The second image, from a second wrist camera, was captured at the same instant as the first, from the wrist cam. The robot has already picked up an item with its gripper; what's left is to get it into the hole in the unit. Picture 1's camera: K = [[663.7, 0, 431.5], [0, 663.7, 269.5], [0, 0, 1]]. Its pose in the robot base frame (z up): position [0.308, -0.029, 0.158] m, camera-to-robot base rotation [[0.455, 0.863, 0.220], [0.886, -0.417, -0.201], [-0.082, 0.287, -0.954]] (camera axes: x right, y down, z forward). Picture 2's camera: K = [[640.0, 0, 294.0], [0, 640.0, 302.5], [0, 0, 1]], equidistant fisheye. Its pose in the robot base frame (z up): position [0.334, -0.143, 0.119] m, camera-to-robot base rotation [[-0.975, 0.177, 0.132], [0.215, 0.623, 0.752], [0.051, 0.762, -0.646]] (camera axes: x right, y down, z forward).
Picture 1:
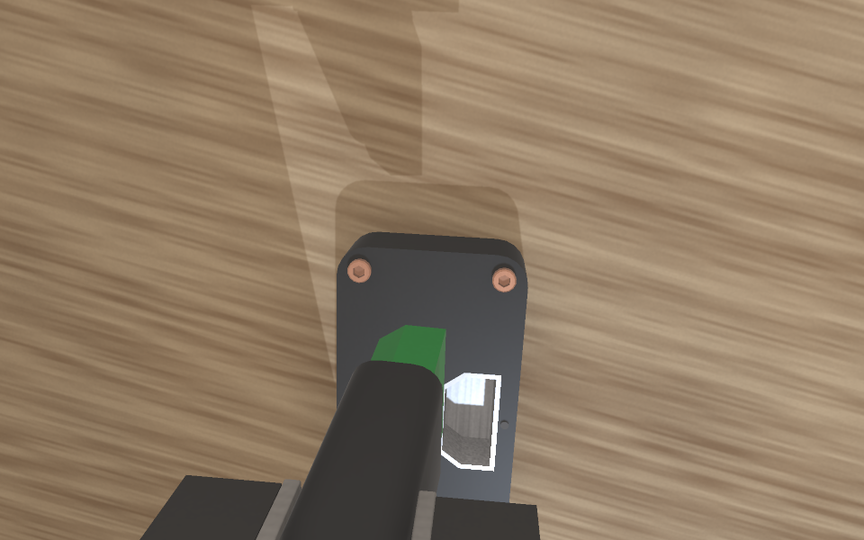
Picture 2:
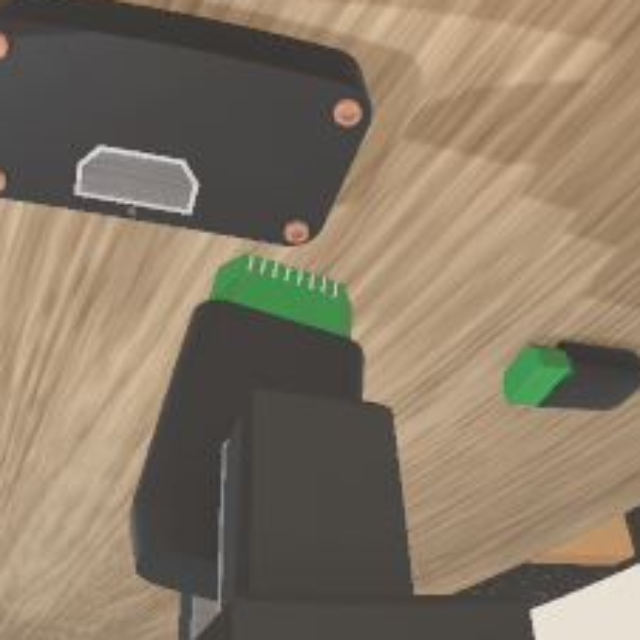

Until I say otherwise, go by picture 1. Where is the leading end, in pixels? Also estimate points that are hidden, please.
(412, 379)
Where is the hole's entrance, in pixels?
(468, 421)
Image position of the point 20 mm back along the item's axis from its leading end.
(388, 457)
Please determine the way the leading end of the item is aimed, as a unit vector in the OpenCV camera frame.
[0.16, -0.46, 0.87]
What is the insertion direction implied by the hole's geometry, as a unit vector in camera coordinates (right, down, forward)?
[0.08, -0.29, 0.95]
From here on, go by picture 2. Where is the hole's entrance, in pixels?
(137, 179)
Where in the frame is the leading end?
(284, 292)
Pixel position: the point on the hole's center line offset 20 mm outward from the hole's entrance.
(124, 246)
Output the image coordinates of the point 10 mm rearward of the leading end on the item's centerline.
(276, 334)
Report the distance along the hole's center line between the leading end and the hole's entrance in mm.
34.7 mm
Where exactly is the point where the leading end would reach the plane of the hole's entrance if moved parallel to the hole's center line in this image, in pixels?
(277, 164)
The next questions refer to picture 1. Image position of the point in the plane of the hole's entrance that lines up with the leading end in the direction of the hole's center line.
(428, 312)
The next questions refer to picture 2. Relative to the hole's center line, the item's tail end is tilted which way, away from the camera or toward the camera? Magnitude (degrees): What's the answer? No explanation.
6° toward
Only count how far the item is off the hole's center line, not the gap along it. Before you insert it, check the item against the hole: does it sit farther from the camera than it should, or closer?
Closer
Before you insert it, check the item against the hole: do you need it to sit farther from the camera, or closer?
Farther
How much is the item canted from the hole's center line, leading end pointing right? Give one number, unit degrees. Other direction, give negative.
10
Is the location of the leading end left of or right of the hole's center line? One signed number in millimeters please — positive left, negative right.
-28.7
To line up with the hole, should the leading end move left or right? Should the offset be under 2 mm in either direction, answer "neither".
Left
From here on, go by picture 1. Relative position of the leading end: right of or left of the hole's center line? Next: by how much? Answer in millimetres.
12.6 mm left
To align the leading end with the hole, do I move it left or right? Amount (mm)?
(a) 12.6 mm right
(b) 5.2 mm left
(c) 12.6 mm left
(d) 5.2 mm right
a
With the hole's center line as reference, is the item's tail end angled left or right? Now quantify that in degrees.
3° left
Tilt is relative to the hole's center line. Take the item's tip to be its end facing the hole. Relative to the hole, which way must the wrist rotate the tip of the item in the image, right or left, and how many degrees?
Left, 3 degrees
